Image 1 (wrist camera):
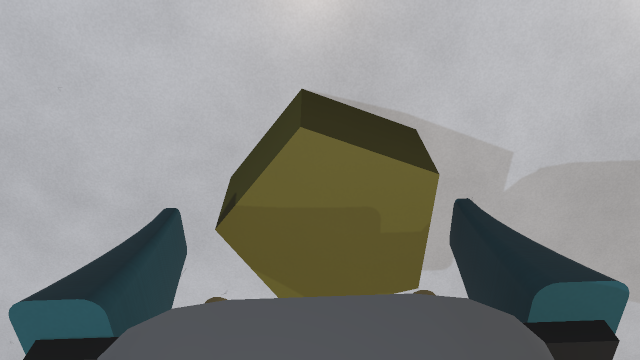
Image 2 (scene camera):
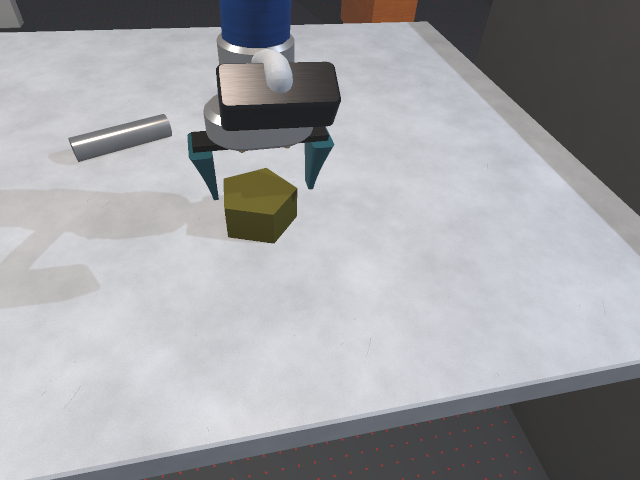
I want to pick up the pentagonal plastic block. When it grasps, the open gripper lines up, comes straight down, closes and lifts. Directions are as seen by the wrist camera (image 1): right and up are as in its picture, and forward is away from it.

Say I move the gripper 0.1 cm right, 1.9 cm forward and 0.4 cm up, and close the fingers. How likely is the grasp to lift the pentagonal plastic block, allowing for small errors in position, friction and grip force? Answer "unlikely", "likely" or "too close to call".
likely

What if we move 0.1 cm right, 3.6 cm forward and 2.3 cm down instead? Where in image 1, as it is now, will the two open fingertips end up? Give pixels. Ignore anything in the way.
(215, 282) and (427, 275)

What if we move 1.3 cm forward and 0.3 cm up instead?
(194, 218) and (439, 210)
